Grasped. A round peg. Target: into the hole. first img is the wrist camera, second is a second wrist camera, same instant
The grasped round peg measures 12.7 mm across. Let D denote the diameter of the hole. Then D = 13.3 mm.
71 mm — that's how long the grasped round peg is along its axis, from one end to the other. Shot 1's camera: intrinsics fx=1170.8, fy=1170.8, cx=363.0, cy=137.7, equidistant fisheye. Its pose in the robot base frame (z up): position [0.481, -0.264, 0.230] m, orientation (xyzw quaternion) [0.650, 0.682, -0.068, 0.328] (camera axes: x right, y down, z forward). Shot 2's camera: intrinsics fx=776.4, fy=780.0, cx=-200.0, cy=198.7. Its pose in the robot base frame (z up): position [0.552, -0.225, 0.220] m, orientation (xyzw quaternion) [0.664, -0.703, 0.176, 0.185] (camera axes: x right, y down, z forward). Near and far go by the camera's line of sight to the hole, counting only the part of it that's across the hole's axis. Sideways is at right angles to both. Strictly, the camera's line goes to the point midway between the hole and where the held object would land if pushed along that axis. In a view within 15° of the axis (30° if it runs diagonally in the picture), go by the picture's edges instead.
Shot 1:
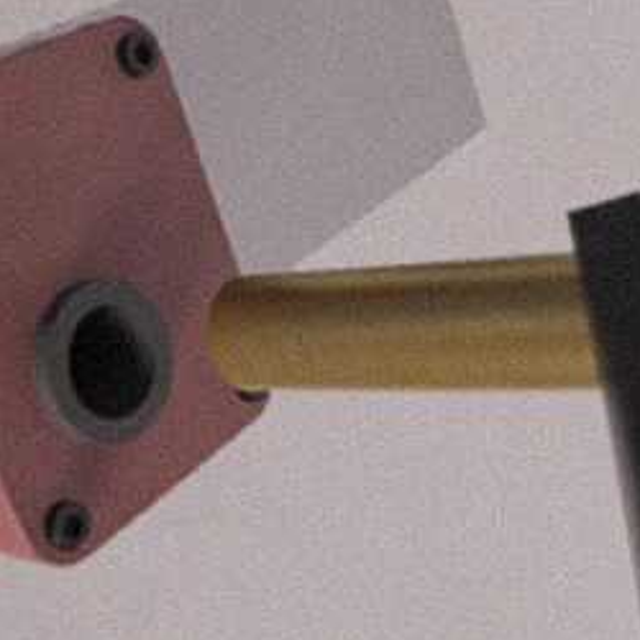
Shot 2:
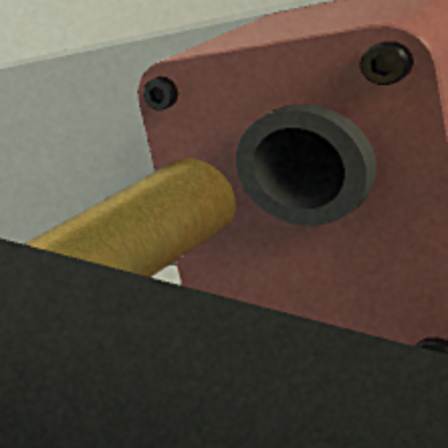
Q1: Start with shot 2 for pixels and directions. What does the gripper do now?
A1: Move the round peg 4.3 mm toward the bottom of the picture and 6.9 mm to the near side. Then push it straight in.
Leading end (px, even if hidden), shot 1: (238, 332)
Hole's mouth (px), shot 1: (113, 361)
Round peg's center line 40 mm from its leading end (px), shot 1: (558, 322)
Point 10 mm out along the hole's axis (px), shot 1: (172, 362)
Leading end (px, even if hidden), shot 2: (199, 194)
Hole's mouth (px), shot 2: (296, 168)
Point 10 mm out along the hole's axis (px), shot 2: (262, 190)
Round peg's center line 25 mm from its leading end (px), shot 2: (98, 254)
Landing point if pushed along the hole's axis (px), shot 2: (244, 167)
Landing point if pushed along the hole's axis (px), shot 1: (161, 334)
